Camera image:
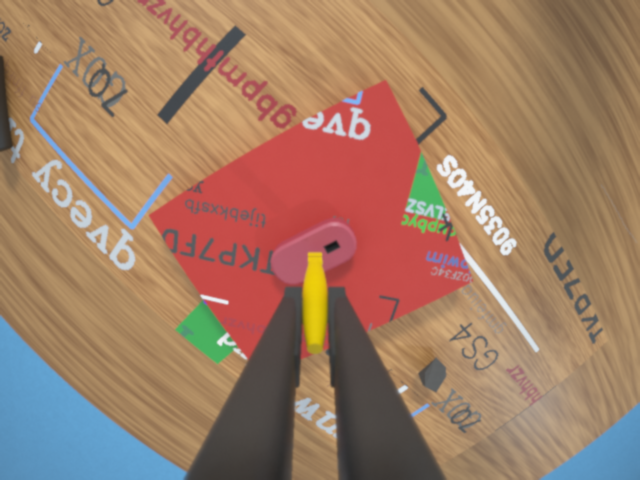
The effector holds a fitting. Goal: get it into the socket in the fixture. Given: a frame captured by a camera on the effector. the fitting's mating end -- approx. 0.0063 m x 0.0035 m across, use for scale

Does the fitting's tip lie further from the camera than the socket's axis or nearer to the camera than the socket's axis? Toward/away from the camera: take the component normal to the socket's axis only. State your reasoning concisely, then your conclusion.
Leading end at [315, 256], socket at [331, 247]
Gap along the axis ≈ 5.8 mm
Pushed straight in, it lands at [315, 251]
Its miss has a component of 4.8 px further from the camera
Scale that way ≈ 1.98 px/mm
Offset = 4.8 / 1.98 = 2.4 mm
Final answer: Further
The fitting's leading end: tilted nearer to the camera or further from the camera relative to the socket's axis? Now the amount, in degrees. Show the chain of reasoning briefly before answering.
Leading end at [315, 256]
50 mm back along its center line: [315, 318]
If it were straight, that would be at [310, 311]
The difference has a component of 6.8 px further from the camera
At about 2.54 px/mm, that's 6.8 / 2.54 = 2.7 mm
Its rear end leans asin(2.7 / 50) = 3° that way, so its leading end points nearer to the camera
Final answer: Nearer, 3 degrees
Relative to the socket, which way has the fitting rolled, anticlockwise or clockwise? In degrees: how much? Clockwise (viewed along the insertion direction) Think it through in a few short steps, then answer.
Across its leading end, its midline runs from [308, 256] to [321, 256]
Matched to the socket, that would run from [309, 258] to [321, 253]
So it's rolled about 28° clockwise
Final answer: Clockwise, 28 degrees
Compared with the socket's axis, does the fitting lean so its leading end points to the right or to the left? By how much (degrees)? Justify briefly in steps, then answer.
Leading end at [315, 256]
50 mm back along its center line: [315, 318]
If it were straight, that would be at [310, 311]
The difference has a component of 4.6 px to the right
At about 2.98 px/mm, that's 4.6 / 2.98 = 1.5 mm
Its rear end leans asin(1.5 / 50) = 2° that way, so its leading end points to the left
Final answer: Left, 2 degrees
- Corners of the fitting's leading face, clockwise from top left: [308, 252], [321, 252], [321, 259], [308, 259]
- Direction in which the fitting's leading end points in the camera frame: [0.00, -0.40, 0.92]
